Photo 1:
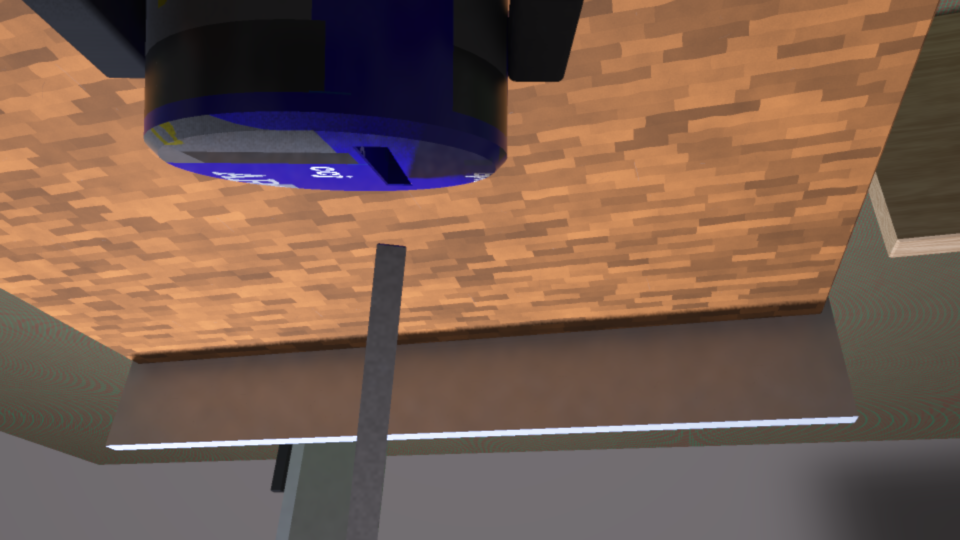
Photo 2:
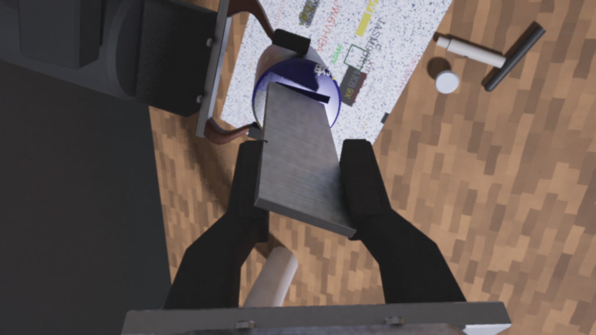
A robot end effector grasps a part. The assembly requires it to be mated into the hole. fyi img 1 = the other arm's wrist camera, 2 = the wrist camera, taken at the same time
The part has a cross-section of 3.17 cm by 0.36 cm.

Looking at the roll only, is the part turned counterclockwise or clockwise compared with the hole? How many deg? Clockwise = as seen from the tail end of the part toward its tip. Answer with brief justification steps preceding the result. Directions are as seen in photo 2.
Across its tip, its midline runs from (268, 83) to (322, 106)
Matched to the hole, that would run from (266, 87) to (324, 103)
So it's rolled about 8° clockwise
Final answer: Clockwise, 8°

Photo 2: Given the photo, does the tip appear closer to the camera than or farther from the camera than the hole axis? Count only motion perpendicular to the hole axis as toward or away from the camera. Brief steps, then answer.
Photo 2: tip at (296, 95), hole at (302, 92)
Photo 1: tip at (390, 251), hole at (387, 169)
Let g be the gap along the axis, d the offset away from photo 2's camera, and s the offset to the right in photo 2
s ≈ -3.5 mm
In photo 2 it looks 0.2 mm out along the axis: 0.3 g + 0.95 d + 0.03 s = 0.2
In photo 1 it looks 11.6 mm out along the axis: 0.99 g + 0.11 d + 0.13 s = 11.6
Solving: g = 12.6 mm, d = -3.7 mm
Final answer: Closer

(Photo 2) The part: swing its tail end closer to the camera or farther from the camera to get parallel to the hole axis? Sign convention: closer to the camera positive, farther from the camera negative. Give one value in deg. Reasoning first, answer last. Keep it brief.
Tip at (296, 95)
50 mm back along its center line: (300, 141)
If it were straight, that would be at (304, 132)
The difference has a component of 7.9 px farther from the camera
At about 2.28 px/mm, that's 7.9 / 2.28 = 3.5 mm
Its tail end leans asin(3.5 / 50) = 4° that way, so its tip points closer to the camera
Final answer: 4

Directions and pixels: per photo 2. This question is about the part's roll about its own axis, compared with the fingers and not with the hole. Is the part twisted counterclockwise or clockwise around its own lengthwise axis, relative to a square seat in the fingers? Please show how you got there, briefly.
Across its tip, its midline runs from (268, 83) to (322, 106)
Square in the fingers, that would run from (265, 95) to (326, 94)
So it's rolled about 25° clockwise
Final answer: Clockwise
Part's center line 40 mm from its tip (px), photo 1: (361, 531)
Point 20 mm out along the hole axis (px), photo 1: (385, 301)
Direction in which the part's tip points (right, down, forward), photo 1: [0.10, -0.99, 0.04]
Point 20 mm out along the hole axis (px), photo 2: (305, 104)
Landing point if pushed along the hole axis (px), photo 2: (294, 88)
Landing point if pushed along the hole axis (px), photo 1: (391, 163)
